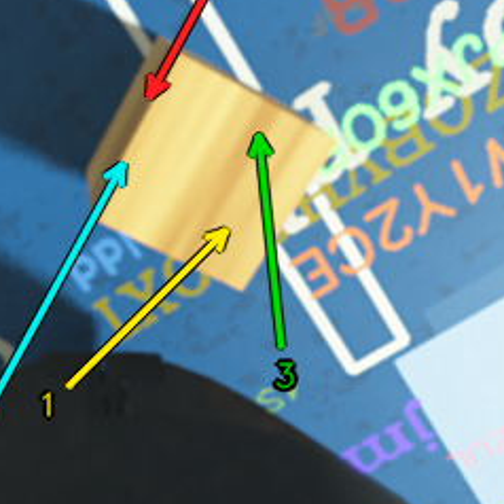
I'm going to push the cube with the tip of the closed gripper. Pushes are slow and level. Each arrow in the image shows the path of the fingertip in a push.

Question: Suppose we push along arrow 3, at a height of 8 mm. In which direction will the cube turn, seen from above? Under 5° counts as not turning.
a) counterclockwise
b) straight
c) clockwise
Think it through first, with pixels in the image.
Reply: The push goes from (281, 346) to (258, 136).
In the image, it goes mostly up.
The center of mass is at (198, 157). Projected to the push's height, it's at (196, 153).
The push's line passes right of the center of mass.
Pushing up, right of the center of mass, turns it counterclockwise.
Answer: a
